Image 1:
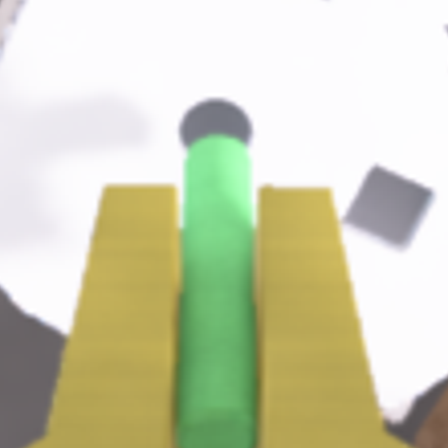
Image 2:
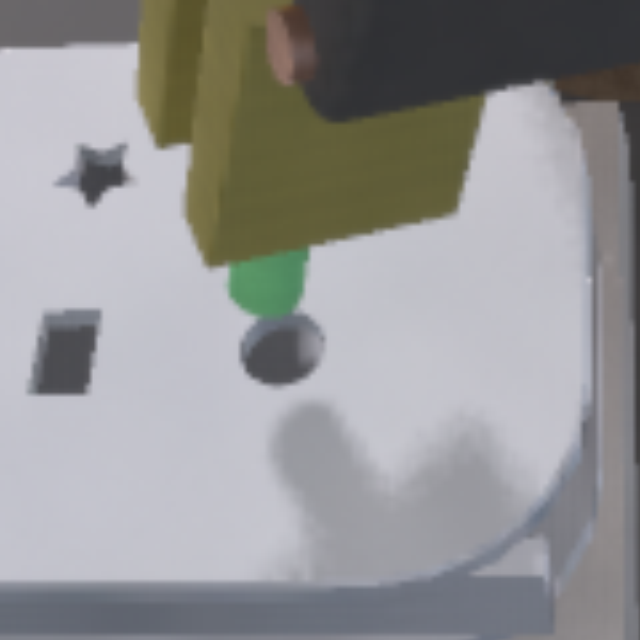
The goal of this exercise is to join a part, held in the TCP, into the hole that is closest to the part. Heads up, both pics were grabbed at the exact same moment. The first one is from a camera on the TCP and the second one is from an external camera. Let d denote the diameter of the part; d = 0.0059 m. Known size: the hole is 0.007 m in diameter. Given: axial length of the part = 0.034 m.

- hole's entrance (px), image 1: (215, 133)
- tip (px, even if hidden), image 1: (218, 160)
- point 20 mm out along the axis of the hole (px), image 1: (222, 218)
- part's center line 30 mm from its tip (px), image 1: (217, 406)
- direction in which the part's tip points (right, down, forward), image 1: [-0.08, -0.62, 0.78]
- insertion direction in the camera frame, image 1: [-0.12, -0.39, 0.91]
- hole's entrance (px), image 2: (282, 347)
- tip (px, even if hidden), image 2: (264, 292)
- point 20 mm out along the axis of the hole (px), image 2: (238, 189)
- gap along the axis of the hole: 7 mm
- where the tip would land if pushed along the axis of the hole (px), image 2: (280, 348)
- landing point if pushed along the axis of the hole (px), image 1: (215, 132)
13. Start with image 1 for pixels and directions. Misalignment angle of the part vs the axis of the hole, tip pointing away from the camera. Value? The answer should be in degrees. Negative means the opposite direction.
-15
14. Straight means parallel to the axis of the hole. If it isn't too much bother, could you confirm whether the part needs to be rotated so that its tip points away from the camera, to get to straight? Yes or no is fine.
Yes
